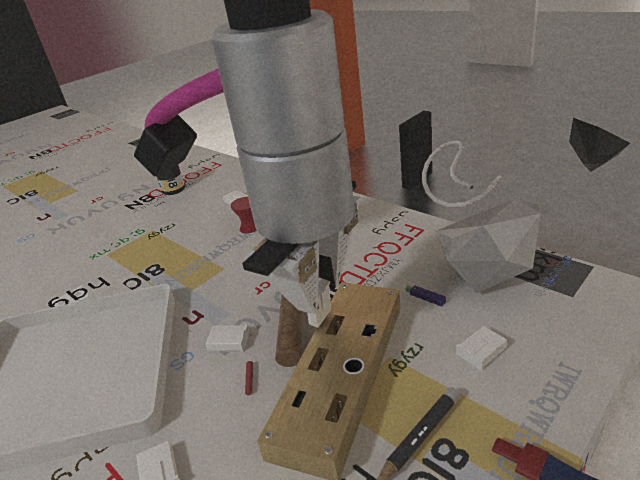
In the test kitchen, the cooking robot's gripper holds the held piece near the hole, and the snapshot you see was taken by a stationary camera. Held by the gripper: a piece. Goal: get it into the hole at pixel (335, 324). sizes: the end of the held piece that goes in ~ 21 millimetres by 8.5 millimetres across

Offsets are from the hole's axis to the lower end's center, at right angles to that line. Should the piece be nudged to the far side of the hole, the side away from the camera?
No
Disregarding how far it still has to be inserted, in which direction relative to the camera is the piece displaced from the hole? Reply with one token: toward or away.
away
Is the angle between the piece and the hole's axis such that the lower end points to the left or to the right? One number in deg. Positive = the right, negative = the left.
-3
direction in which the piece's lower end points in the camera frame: [0.07, 0.77, 0.63]
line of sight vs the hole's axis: 47 degrees
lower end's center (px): (320, 316)
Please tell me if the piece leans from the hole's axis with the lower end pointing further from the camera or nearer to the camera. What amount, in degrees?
further, 7 degrees
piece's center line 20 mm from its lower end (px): (318, 298)
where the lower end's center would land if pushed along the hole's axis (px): (320, 319)
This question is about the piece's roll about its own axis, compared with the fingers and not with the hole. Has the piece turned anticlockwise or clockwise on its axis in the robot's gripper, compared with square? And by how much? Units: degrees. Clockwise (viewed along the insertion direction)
0 degrees
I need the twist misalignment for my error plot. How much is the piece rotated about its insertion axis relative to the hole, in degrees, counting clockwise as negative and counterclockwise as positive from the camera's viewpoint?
-9°
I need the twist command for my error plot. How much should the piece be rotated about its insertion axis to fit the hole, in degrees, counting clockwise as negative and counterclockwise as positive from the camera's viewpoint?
9°
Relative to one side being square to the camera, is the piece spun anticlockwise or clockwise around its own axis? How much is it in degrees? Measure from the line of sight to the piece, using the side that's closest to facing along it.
clockwise, 35 degrees
